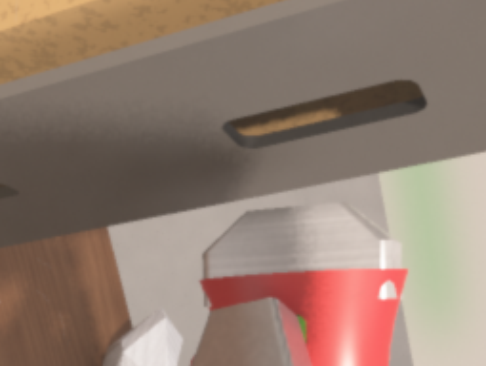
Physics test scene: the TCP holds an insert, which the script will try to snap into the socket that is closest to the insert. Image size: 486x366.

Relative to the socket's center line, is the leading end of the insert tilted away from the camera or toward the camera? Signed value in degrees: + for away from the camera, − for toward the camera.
-15

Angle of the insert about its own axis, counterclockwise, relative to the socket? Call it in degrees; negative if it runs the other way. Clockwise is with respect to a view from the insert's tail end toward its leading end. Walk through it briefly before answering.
Across its leading end, its midline runs from x=249, y=212 to x=348, y=203
Matched to the socket, that would run from x=250, y=213 to x=347, y=203
So it's rolled about 2° clockwise
=> -2

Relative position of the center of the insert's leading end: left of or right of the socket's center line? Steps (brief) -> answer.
Leading end at x=297, y=208, socket at x=322, y=116
Gap along the axis ≈ 10.3 mm
Pushed straight in, it lands at x=295, y=122
Its miss has a component of 26.9 px left
Scale that way ≈ 8.97 px/mm
Offset = 26.9 / 8.97 = 3.0 mm
=> left

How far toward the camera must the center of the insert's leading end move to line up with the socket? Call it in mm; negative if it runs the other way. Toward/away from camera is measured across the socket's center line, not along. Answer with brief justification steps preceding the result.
Leading end at x=297, y=208, socket at x=322, y=116
Gap along the axis ≈ 10.3 mm
Pushed straight in, it lands at x=295, y=122
Its miss has a component of 4.6 px away from the camera
Scale that way ≈ 4.39 px/mm
Offset = 4.6 / 4.39 = 1.0 mm
=> 1.0

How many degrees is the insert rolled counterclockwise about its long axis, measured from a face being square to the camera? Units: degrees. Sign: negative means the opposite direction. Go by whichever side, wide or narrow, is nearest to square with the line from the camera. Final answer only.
19

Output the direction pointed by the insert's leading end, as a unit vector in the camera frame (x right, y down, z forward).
[-0.04, -1.00, -0.01]

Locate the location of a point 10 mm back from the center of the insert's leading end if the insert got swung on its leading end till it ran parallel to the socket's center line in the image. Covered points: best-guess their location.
x=300, y=295

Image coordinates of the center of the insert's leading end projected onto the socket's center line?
x=325, y=203
